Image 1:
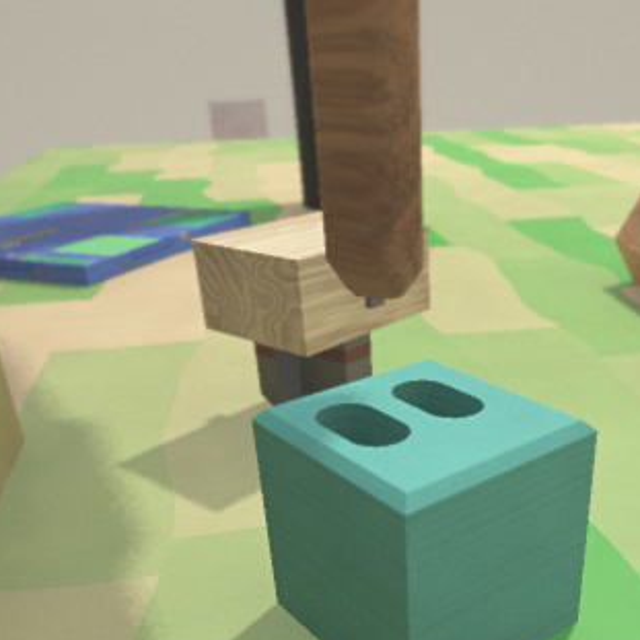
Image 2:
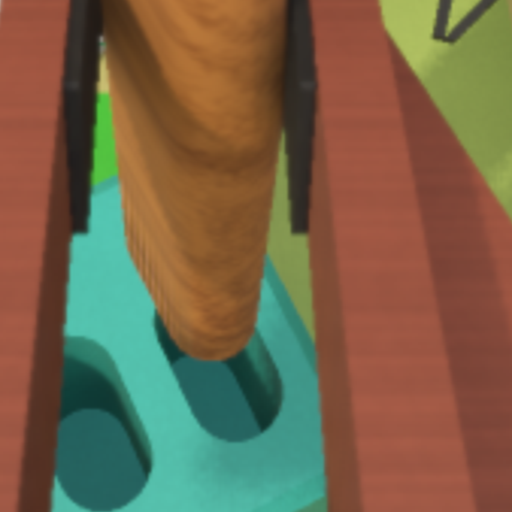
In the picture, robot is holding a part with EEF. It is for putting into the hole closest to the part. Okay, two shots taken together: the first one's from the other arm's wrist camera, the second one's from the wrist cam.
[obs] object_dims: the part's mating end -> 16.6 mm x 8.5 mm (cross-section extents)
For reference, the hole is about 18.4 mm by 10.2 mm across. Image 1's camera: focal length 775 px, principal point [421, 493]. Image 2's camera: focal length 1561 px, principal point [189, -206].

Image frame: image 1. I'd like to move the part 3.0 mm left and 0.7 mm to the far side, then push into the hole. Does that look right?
No. Roll the part 2 degrees clockwise, as seen from its top. Then make that move, and guide it straight in.
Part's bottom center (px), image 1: [375, 291]
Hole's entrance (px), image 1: [362, 423]
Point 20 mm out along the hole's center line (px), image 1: [353, 295]
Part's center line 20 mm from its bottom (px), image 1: [367, 135]
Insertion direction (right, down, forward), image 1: [0.02, 0.87, 0.50]
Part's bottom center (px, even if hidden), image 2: [190, 287]
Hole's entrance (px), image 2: [217, 354]
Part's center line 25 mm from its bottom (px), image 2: [190, 200]
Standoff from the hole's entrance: 20.7 mm
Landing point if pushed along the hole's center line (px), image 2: [190, 343]
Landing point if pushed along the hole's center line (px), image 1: [381, 424]
